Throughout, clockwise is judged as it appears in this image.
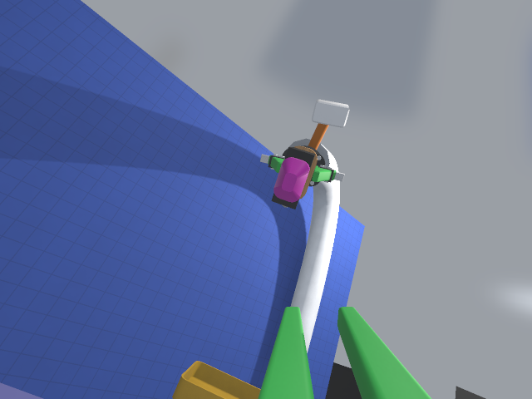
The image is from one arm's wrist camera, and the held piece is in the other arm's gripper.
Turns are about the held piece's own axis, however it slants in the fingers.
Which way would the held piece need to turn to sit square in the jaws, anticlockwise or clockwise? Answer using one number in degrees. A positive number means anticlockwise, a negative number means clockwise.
+5
